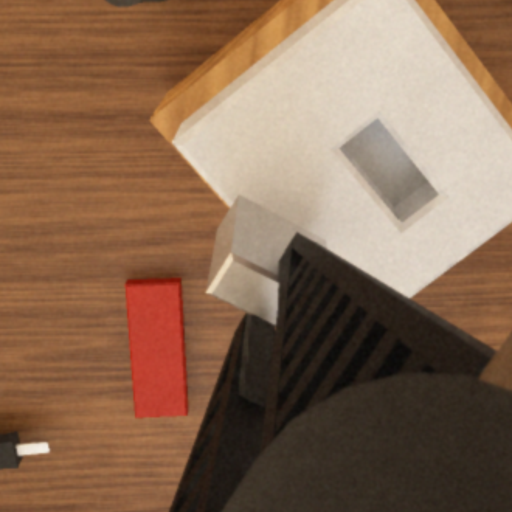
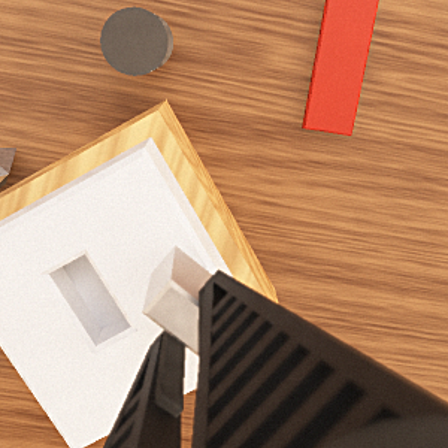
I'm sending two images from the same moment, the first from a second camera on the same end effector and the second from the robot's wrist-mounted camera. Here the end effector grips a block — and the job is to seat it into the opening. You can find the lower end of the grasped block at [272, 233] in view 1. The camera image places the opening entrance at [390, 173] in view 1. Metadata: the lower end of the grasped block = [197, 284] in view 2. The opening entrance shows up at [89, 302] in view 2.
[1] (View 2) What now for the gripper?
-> Tilt the block's tail end 3° further from the camera, pivoting on its leading end. Turn it 20° clockwise, as seen from its tail end. Shift the block 25.8 mm to the left and 14.4 mm further from the camera. Then guide it straight in.
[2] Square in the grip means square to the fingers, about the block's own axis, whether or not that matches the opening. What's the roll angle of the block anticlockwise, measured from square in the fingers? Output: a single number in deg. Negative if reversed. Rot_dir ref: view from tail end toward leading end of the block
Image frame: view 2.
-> 0
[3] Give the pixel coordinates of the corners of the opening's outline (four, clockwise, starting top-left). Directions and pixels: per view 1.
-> [339, 149], [378, 119], [440, 196], [402, 225]
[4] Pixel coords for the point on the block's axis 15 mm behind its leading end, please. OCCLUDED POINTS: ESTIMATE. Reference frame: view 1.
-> [271, 265]
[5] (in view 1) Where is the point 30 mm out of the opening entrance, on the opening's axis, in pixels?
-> [415, 222]
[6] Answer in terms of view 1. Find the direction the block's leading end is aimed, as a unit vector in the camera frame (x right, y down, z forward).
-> [-0.06, -0.29, 0.95]
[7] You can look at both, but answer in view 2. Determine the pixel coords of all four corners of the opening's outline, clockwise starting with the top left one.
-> [47, 275], [83, 255], [130, 329], [94, 348]
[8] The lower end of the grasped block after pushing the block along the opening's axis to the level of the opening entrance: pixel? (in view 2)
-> [197, 277]
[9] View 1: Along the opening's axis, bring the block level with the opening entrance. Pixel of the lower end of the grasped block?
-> [272, 223]
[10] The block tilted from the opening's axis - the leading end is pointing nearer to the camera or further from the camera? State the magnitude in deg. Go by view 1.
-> 3° nearer
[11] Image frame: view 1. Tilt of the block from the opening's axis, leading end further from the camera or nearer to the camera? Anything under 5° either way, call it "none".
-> none
